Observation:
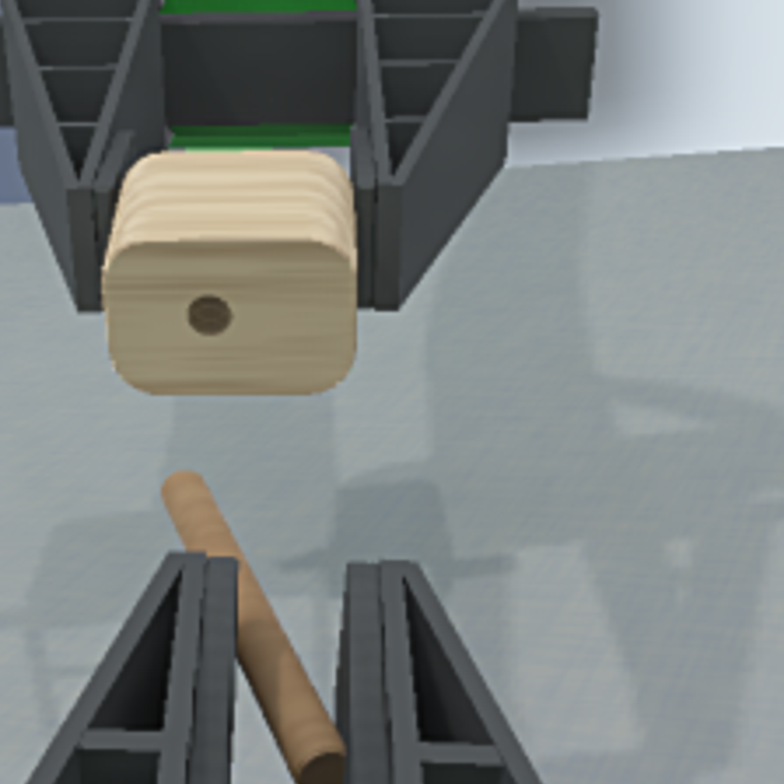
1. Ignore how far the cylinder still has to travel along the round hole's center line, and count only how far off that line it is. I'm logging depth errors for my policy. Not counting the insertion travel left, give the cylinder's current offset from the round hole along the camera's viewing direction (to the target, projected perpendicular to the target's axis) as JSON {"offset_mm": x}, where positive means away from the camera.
{"offset_mm": 2}
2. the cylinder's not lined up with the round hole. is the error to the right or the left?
to the left
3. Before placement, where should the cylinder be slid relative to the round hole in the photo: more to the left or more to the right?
It should be slid more to the right.
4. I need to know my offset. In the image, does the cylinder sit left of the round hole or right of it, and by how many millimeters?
Left of it, 1 mm
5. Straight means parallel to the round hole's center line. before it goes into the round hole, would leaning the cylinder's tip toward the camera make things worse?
no
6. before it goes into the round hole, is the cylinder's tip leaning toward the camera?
no
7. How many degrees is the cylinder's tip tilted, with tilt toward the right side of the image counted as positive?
-16°
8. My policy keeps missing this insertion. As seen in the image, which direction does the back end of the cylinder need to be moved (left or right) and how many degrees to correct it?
Left, 16 degrees
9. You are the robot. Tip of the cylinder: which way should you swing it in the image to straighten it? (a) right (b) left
a
